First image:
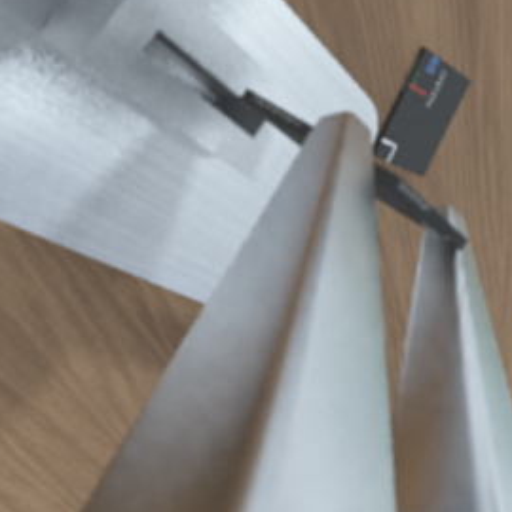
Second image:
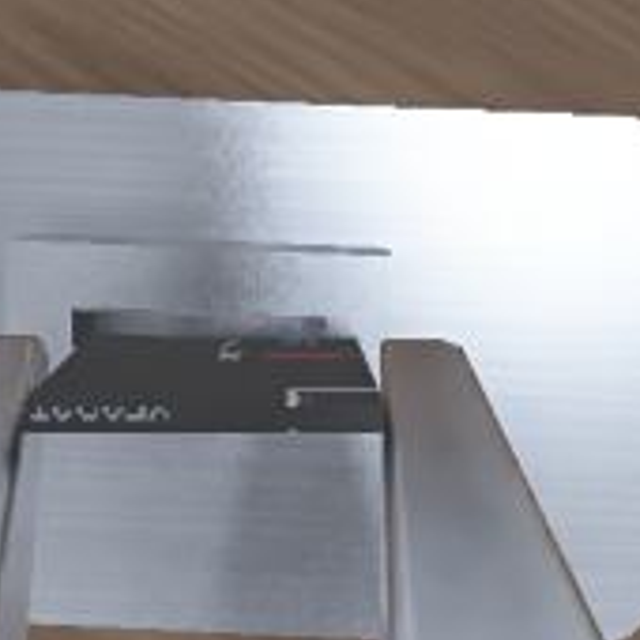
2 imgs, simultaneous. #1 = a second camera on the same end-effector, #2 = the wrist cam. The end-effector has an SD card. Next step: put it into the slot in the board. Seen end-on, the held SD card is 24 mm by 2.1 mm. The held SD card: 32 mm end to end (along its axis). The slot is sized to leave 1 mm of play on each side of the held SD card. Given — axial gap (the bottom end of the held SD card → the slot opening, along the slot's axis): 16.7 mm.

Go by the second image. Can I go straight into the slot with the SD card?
No. Tilt the SD card's back end 3.2° to the left, pivoting on its leading end. Shift the SD card 4.4 mm to the left and 1.0 mm toward the bottom of the picture. Then guide it straight in.
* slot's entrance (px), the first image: [212, 89]
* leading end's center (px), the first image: [290, 131]
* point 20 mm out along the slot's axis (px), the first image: [281, 130]
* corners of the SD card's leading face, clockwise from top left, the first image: [246, 87], [333, 158], [326, 168], [237, 98]
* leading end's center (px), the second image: [223, 348]
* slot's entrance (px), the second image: [196, 335]
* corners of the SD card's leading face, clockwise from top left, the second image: [89, 336], [356, 336], [356, 360], [90, 359]
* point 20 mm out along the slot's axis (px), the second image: [170, 364]
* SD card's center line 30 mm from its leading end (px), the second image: [205, 413]
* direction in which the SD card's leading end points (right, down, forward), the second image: [-0.03, -0.24, 0.97]
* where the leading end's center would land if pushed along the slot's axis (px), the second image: [239, 325]
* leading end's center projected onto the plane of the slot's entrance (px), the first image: [233, 98]
